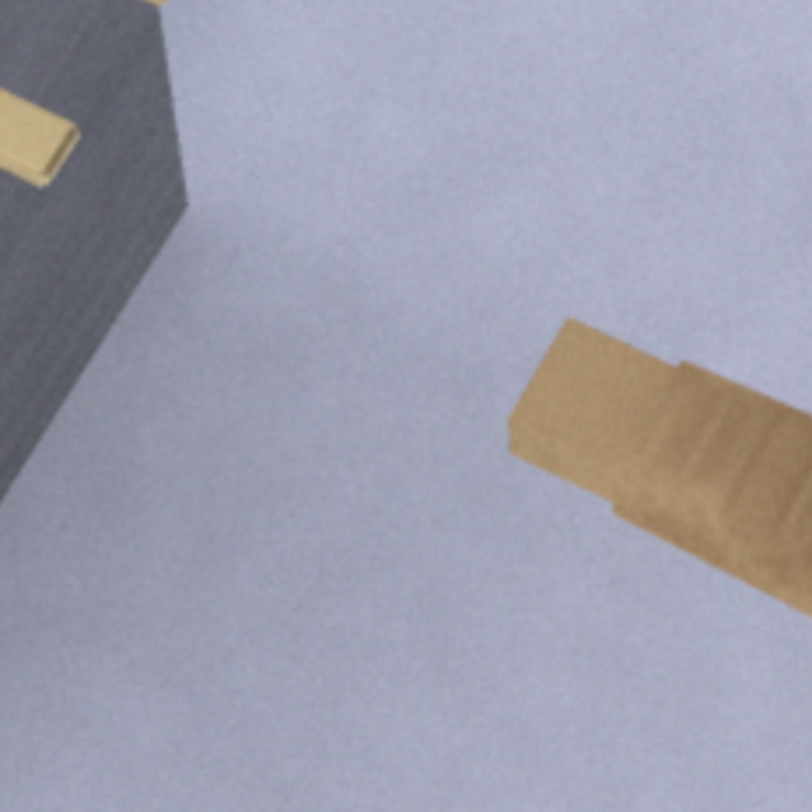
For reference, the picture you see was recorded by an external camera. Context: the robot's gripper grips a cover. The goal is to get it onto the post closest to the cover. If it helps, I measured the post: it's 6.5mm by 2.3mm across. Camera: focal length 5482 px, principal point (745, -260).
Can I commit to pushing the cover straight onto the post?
Yes. It's lined up and straight, so push it straight on.
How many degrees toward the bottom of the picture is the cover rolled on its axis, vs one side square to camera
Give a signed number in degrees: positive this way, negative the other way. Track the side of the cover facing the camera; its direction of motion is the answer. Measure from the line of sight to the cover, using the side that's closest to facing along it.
-22
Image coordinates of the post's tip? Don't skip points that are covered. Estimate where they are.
(63, 158)
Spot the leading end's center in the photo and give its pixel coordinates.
(537, 384)
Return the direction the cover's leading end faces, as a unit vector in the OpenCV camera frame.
[-0.89, -0.39, 0.22]
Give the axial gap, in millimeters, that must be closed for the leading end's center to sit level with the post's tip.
46.5 mm
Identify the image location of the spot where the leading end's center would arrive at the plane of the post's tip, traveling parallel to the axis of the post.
(63, 157)
